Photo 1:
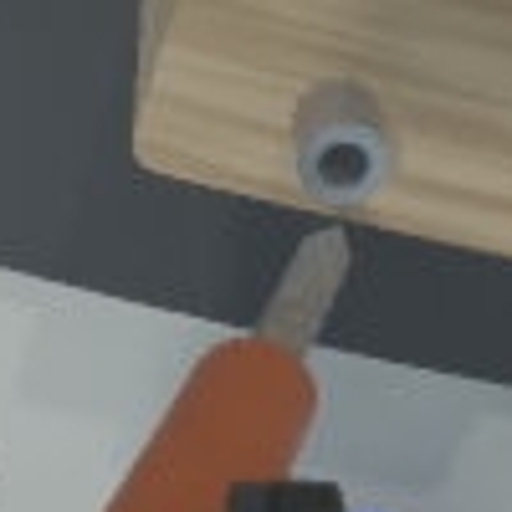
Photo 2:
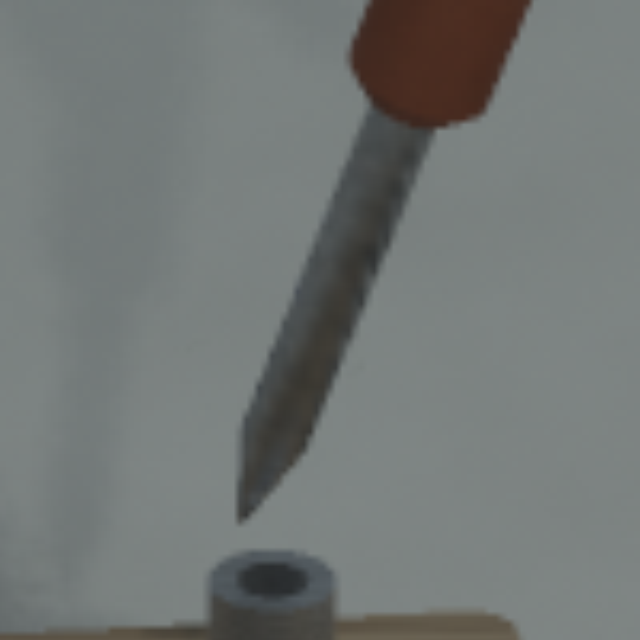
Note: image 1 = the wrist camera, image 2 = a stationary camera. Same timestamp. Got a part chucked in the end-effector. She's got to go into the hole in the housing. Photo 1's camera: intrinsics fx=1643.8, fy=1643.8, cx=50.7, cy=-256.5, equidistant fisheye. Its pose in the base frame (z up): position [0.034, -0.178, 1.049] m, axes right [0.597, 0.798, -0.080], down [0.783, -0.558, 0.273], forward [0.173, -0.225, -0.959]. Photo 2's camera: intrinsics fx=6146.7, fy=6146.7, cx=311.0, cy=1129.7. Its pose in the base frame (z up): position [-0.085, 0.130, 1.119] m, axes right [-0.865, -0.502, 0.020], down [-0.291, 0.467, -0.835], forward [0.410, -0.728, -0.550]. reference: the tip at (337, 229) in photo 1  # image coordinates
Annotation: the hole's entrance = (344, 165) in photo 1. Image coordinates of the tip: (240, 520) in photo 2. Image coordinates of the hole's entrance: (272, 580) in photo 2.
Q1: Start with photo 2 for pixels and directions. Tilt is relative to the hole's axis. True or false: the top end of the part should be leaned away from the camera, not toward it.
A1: True

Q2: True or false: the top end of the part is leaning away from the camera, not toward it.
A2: False

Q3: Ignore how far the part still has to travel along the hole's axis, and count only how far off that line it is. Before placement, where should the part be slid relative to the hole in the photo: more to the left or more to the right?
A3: It should be slid more to the right.

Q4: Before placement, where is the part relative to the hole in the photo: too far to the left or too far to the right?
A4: It's too far to the left.

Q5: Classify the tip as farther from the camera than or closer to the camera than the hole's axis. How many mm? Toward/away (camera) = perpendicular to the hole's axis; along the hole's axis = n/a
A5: 6.3 mm farther

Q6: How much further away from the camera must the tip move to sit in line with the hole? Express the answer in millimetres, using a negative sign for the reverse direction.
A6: -6.3

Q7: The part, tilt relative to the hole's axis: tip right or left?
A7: Left
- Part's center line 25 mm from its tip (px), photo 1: (287, 329)
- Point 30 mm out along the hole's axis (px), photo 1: (371, 343)
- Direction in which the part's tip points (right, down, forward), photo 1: [0.33, -0.07, 0.94]
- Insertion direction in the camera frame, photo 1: [0.08, -0.27, 0.96]
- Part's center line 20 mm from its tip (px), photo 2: (331, 295)
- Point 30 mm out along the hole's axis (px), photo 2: (279, 201)
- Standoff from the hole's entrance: 1.5 mm
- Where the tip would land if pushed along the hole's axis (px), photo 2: (240, 539)
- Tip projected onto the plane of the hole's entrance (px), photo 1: (336, 221)

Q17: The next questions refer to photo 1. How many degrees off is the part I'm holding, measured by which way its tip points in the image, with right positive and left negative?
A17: 13°

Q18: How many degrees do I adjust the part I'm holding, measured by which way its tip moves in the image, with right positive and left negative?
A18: -13°

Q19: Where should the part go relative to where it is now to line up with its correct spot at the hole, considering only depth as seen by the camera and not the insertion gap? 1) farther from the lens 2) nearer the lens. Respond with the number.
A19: 2

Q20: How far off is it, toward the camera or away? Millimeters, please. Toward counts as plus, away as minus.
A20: -6.5 mm
